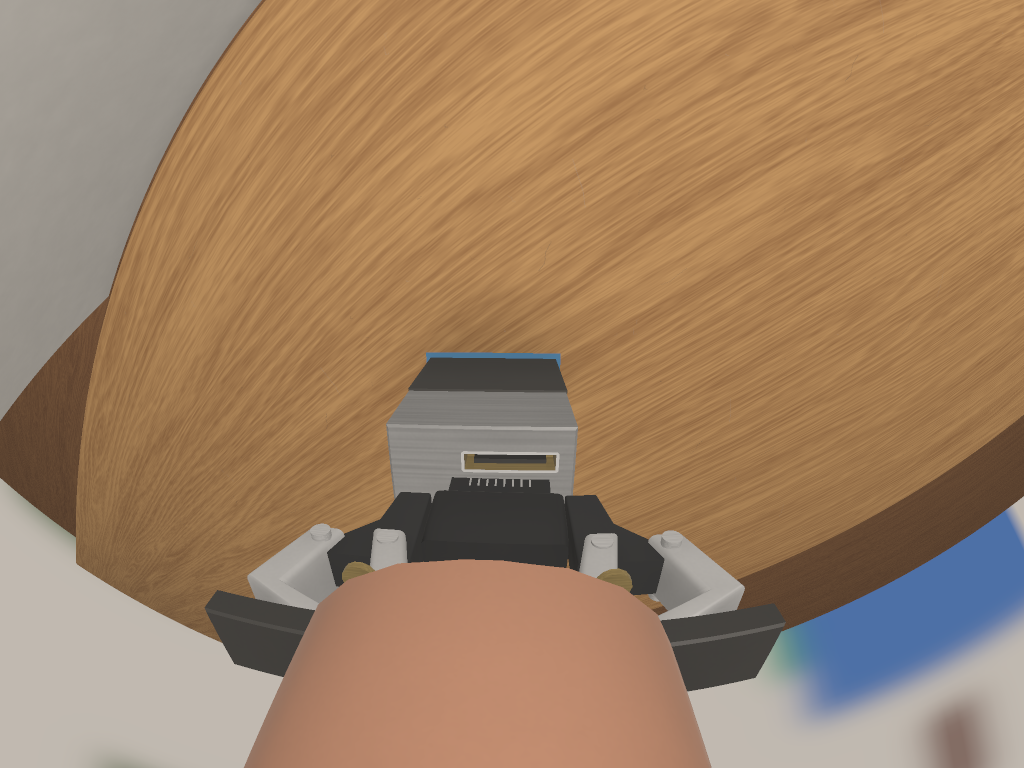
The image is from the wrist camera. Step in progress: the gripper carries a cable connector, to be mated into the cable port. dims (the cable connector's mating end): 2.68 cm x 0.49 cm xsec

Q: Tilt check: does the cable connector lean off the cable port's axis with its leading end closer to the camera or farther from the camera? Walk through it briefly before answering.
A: Leading end at [500, 485]
20 mm back along its center line: [496, 531]
If it were straight, that would be at [498, 527]
The difference has a component of 3.6 px farther from the camera
At about 3.34 px/mm, that's 3.6 / 3.34 = 1.1 mm
Its rear end leans asin(1.1 / 20) = 3° that way, so its leading end points closer to the camera
Answer: Closer
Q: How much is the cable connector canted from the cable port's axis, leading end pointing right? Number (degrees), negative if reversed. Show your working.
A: Leading end at [500, 485]
20 mm back along its center line: [496, 531]
If it were straight, that would be at [498, 527]
The difference has a component of 1.6 px left
At about 4.21 px/mm, that's 1.6 / 4.21 = 0.4 mm
Its rear end leans asin(0.4 / 20) = 1° that way, so its leading end points right
Answer: +1
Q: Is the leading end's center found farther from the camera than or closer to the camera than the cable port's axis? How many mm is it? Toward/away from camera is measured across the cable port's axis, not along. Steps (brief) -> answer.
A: Leading end at [500, 485], cable port at [510, 462]
Gap along the axis ≈ 10.0 mm
Pushed straight in, it lands at [501, 468]
Its miss has a component of 6.4 px farther from the camera
Scale that way ≈ 2.97 px/mm
Offset = 6.4 / 2.97 = 2.2 mm
Answer: Farther, 2.2 mm
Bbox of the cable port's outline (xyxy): [464, 453, 556, 470]
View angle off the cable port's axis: 28°
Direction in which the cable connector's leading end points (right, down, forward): [0.02, -0.35, 0.94]
